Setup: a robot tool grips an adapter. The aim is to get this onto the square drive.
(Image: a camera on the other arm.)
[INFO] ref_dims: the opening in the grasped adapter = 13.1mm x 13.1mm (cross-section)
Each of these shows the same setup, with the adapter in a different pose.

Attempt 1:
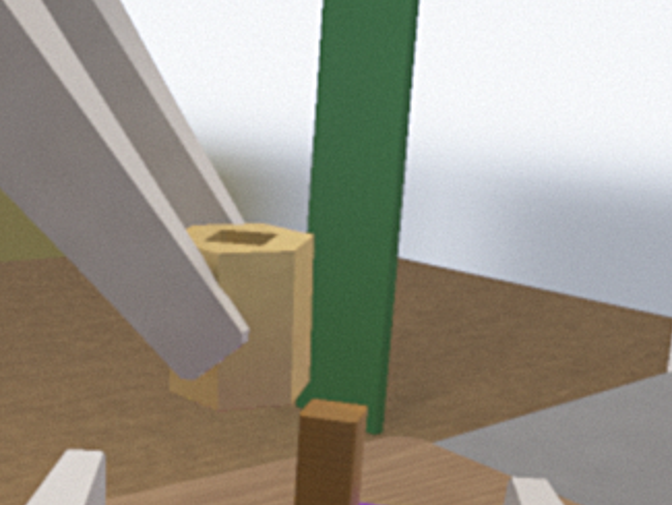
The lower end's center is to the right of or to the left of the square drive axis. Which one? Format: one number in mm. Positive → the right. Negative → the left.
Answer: -20.8

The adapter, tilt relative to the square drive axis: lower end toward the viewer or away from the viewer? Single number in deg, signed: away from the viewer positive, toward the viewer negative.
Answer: 3

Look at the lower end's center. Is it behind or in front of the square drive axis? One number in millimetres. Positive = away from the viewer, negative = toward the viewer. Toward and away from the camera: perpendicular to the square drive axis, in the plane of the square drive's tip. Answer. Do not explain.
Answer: 6.1

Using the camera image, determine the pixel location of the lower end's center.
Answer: (240, 387)

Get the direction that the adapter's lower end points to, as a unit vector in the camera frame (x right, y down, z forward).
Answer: [-0.03, 0.95, 0.32]

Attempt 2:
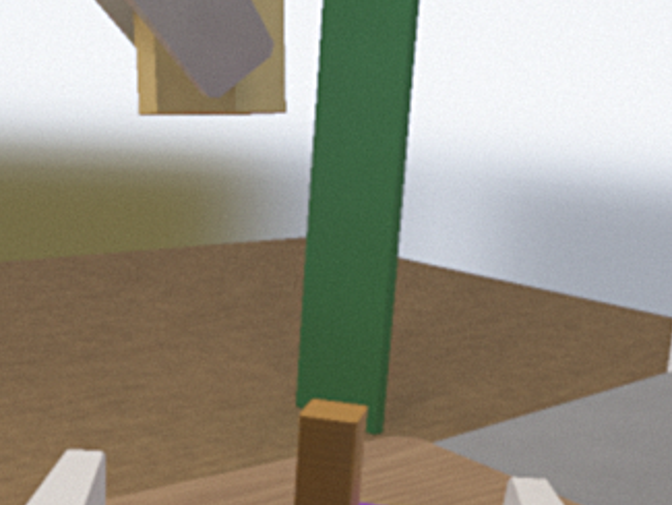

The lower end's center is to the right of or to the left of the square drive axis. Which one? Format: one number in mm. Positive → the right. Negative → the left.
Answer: -29.5

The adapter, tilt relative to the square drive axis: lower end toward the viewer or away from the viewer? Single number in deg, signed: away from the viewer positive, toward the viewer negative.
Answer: -4

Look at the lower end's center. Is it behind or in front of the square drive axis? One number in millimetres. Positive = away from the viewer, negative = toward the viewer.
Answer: 6.7

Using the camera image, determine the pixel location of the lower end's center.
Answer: (211, 114)

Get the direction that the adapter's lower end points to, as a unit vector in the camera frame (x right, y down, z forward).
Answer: [0.01, 0.98, 0.20]

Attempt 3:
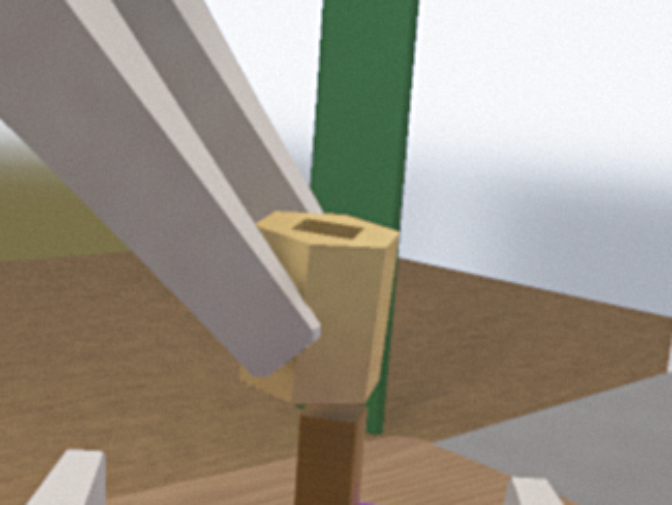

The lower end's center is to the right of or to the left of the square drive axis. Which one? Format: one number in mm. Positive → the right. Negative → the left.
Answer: -5.6

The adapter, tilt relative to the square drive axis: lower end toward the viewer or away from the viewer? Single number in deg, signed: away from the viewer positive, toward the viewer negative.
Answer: 4

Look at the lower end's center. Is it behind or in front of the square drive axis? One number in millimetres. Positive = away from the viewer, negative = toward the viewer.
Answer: 0.9

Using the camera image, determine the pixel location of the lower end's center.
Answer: (310, 380)

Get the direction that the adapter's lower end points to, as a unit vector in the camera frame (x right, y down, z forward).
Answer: [-0.12, 0.94, 0.33]
